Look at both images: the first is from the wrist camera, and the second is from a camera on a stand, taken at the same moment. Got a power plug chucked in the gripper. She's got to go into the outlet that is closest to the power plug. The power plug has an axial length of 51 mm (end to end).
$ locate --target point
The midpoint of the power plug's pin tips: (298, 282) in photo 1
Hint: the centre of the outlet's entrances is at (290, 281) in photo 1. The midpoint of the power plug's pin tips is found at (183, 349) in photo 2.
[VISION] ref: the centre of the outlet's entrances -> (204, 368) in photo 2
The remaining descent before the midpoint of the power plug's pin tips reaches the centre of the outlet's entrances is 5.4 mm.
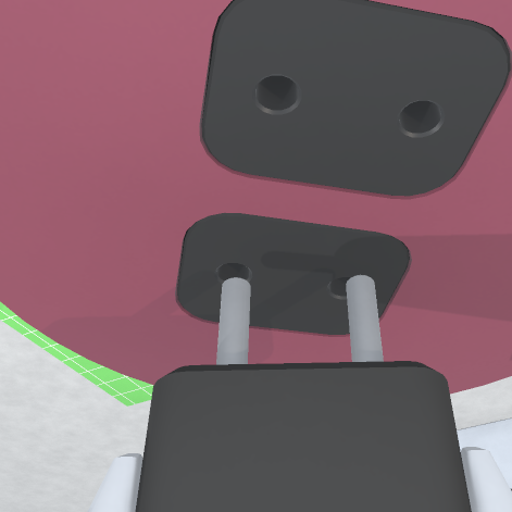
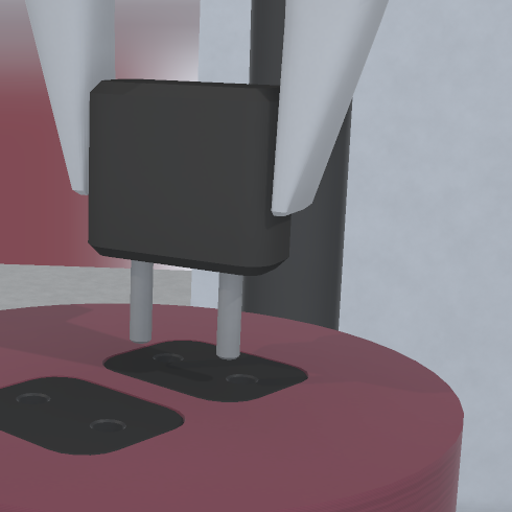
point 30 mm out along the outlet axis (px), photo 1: (291, 456)
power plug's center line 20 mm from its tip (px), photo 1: (300, 401)
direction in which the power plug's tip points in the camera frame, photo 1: [-0.01, -0.73, 0.68]
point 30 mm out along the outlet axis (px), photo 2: (209, 219)
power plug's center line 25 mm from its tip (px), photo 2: (186, 221)
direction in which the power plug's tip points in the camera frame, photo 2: [-0.01, 0.98, 0.21]
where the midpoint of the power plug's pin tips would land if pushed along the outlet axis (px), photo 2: (182, 375)
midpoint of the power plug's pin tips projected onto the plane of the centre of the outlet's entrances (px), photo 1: (297, 255)
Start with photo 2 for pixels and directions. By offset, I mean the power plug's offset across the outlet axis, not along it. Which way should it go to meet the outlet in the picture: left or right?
Right
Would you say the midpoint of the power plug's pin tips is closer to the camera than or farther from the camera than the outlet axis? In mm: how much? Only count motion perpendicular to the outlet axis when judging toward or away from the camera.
5.4 mm closer
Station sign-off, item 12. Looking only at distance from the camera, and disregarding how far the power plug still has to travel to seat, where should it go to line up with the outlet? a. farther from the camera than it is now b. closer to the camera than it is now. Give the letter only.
a
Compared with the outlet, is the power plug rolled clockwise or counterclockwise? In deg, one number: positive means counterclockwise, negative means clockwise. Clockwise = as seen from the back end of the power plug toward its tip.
13
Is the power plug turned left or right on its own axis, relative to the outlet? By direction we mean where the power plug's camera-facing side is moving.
right
